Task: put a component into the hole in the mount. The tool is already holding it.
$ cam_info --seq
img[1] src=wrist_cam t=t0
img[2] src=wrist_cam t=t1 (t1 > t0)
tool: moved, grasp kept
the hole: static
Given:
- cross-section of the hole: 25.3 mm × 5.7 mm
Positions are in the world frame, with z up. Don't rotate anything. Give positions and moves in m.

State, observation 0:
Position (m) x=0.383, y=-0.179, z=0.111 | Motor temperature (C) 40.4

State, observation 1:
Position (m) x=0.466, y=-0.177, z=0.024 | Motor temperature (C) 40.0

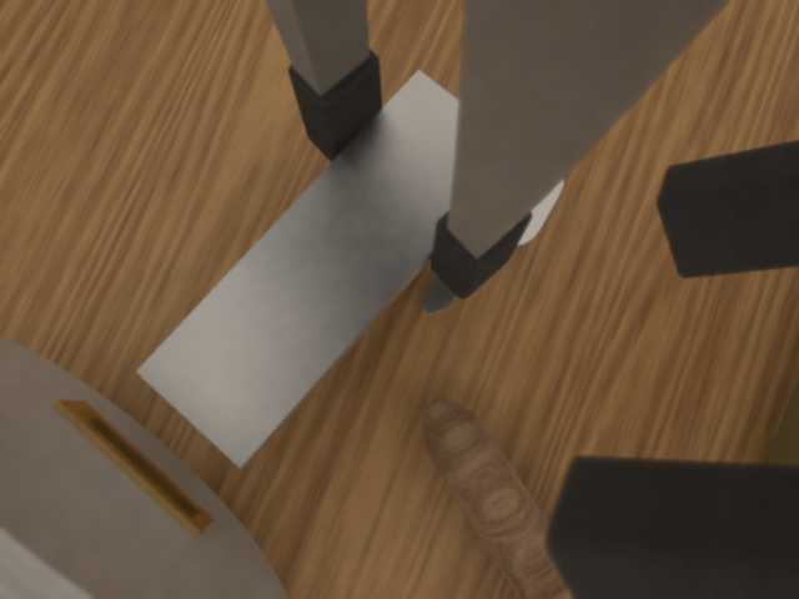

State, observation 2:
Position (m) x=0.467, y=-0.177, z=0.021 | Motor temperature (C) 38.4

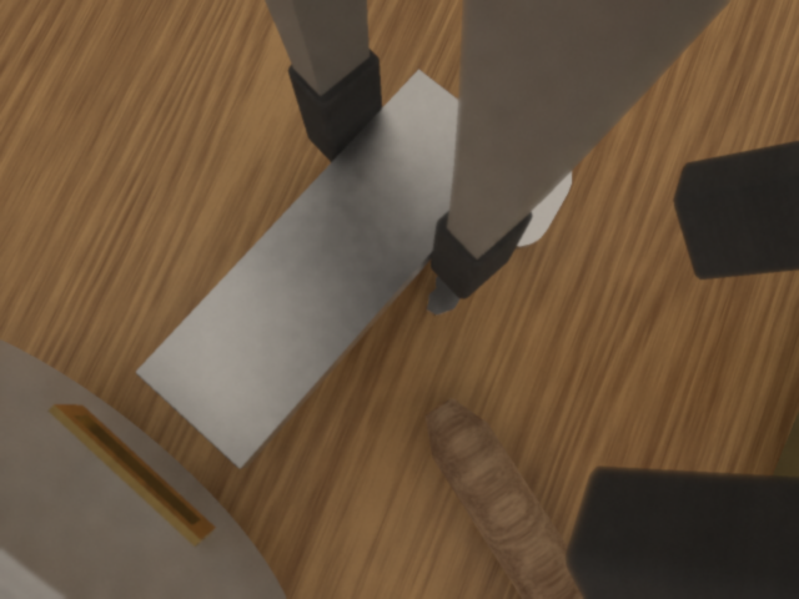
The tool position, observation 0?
x=0.383, y=-0.179, z=0.111
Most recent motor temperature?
38.4 C
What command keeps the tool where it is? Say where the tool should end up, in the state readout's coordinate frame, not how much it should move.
x=0.467, y=-0.177, z=0.021
